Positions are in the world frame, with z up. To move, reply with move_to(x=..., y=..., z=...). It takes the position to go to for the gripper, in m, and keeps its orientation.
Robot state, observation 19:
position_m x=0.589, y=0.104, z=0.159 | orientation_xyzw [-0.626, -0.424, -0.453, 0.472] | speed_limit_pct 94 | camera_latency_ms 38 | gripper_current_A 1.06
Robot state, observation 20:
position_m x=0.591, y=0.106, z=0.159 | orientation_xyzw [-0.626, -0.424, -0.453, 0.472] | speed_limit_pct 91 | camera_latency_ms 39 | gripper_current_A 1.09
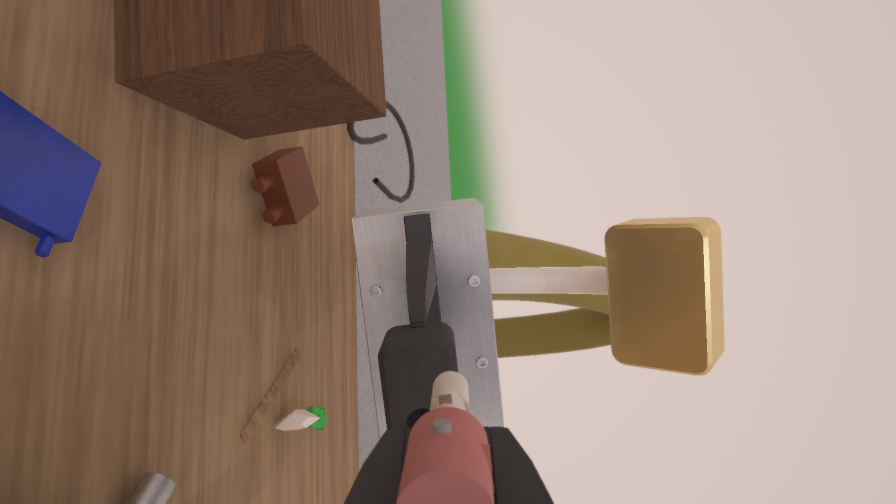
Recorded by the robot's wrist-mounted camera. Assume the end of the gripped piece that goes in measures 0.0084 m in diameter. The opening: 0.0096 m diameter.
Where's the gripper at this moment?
x=0.591, y=0.106, z=0.159
